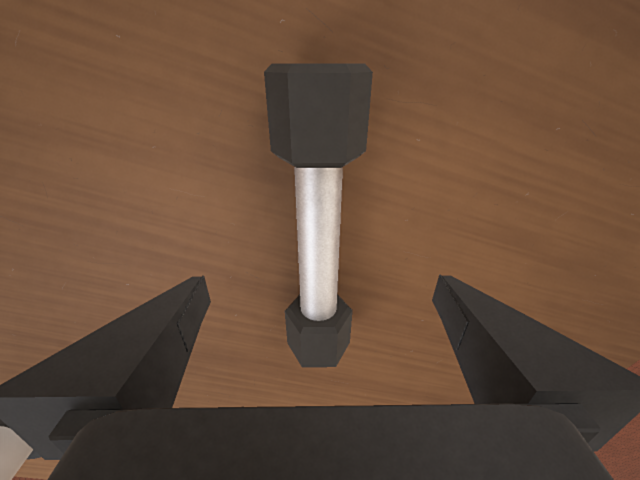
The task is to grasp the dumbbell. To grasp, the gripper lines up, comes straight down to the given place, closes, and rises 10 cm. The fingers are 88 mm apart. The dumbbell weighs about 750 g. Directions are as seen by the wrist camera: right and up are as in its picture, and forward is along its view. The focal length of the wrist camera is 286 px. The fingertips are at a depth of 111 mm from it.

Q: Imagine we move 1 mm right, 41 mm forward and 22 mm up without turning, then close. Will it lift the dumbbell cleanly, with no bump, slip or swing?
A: No
